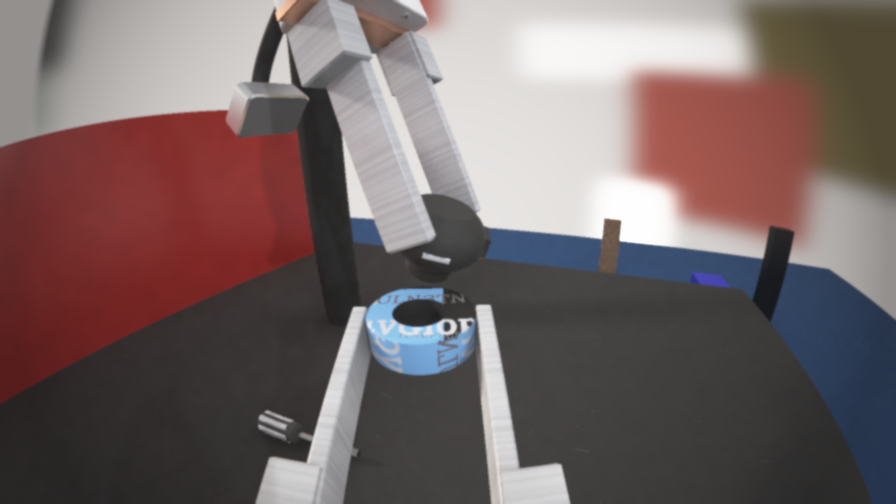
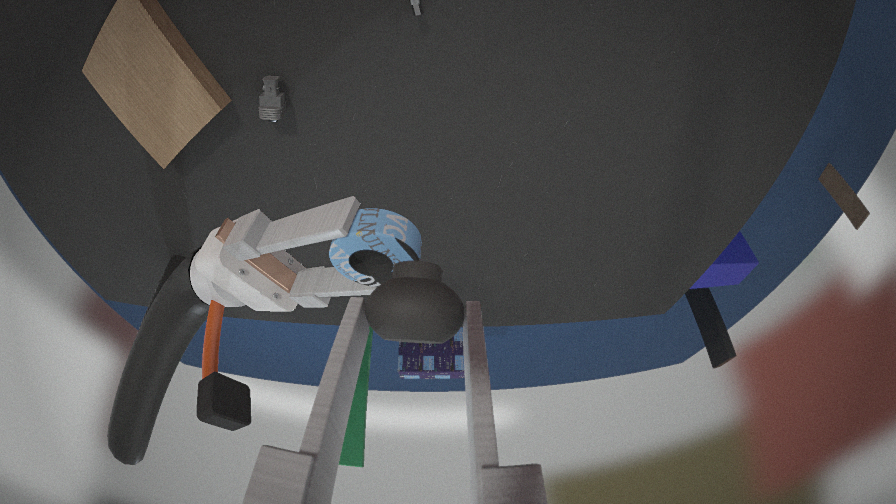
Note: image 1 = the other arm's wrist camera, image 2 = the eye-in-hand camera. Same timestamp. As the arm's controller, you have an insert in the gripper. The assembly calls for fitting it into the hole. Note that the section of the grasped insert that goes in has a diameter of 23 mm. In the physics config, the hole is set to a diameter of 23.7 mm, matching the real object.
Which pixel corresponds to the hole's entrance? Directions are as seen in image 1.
(419, 311)

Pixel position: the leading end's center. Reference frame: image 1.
(427, 269)

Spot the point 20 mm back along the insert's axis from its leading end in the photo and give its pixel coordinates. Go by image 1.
(437, 234)

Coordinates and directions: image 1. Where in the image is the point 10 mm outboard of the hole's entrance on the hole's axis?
(418, 291)

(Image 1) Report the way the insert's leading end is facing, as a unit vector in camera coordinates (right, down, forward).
[-0.27, 0.84, 0.48]

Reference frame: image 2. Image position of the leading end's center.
(417, 267)

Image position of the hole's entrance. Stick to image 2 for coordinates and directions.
(370, 263)

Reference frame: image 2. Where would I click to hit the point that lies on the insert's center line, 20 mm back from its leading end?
(415, 309)

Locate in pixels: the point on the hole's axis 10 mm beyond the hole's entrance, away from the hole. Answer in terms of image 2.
(367, 280)

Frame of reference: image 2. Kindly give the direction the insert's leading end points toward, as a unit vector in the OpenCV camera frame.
[0.04, -0.95, 0.32]

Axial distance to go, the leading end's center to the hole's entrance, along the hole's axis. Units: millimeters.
8.2 mm

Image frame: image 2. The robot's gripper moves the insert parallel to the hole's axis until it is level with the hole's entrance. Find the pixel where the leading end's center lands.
(419, 253)

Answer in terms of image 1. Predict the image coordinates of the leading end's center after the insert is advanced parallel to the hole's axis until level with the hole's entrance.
(428, 284)

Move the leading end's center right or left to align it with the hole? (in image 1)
Left

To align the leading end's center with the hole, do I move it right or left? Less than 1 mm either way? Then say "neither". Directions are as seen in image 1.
Left

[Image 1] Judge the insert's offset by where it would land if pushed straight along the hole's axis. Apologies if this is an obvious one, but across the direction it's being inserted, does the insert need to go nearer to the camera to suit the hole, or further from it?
nearer

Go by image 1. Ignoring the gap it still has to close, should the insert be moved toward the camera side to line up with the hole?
Yes

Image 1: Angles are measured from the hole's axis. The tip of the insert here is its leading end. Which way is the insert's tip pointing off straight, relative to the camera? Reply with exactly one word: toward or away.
away

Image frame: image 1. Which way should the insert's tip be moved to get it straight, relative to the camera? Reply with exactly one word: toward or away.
toward

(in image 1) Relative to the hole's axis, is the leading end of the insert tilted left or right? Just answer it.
Left

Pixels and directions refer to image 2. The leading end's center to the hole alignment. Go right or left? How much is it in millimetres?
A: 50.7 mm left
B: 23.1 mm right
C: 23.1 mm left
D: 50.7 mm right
C

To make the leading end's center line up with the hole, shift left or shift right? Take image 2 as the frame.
Left

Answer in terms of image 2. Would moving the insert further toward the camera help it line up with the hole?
No

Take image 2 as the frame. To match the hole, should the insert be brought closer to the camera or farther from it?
Farther
